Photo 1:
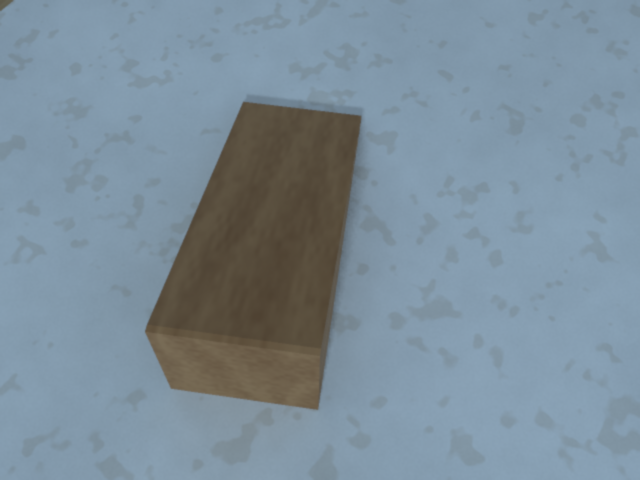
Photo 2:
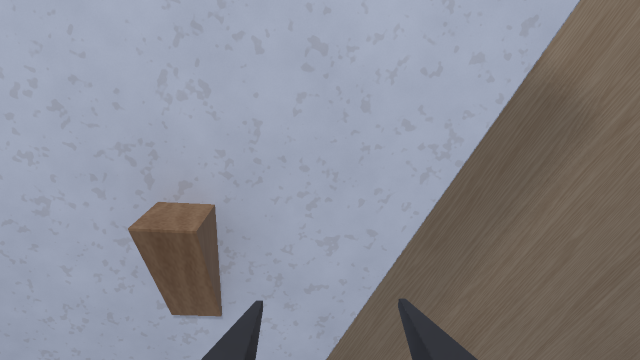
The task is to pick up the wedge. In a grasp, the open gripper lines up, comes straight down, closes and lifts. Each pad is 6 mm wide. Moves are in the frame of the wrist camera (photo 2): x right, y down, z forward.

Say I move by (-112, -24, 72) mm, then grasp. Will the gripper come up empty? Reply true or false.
false
